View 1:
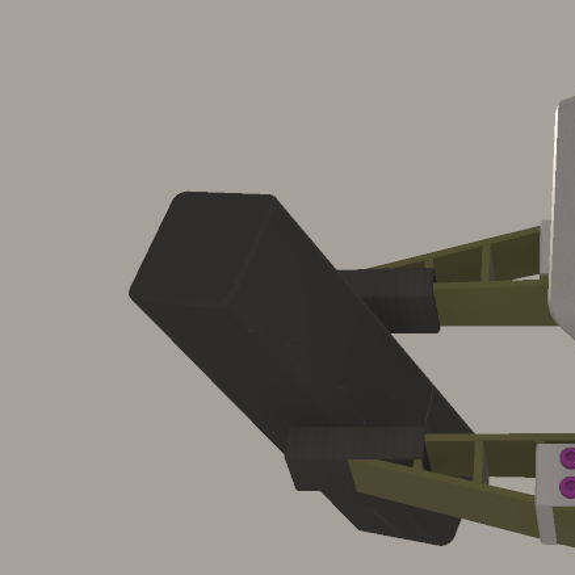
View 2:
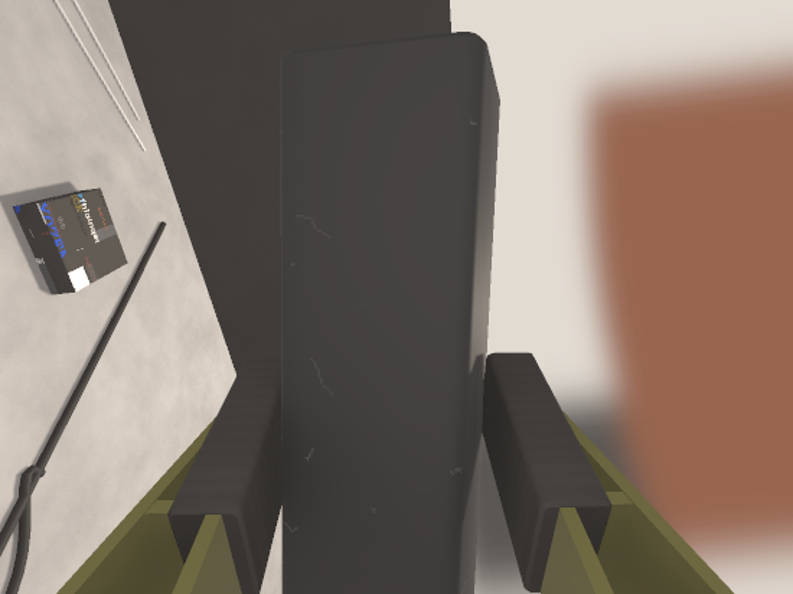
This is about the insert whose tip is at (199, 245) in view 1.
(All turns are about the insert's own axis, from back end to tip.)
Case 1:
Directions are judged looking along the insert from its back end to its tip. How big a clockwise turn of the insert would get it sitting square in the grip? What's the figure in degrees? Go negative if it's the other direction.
18

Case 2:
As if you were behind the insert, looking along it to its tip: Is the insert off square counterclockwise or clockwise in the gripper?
counterclockwise

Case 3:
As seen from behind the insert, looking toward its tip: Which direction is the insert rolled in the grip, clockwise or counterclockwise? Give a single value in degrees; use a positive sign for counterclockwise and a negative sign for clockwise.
18

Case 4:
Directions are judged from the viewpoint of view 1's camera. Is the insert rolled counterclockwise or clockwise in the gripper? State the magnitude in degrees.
18° clockwise
